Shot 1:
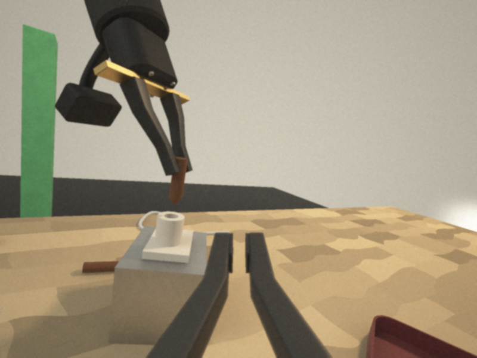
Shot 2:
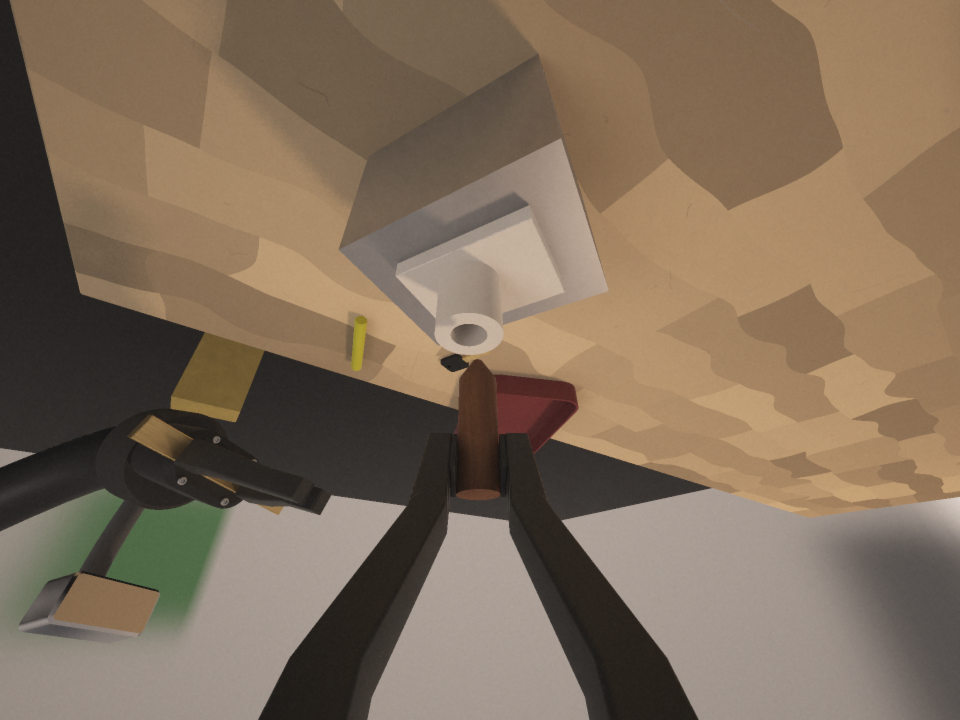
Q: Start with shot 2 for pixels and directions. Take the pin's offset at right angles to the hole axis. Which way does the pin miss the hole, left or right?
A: right
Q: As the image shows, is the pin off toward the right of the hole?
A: Yes
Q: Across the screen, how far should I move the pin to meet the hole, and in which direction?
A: 3.4 mm to the left
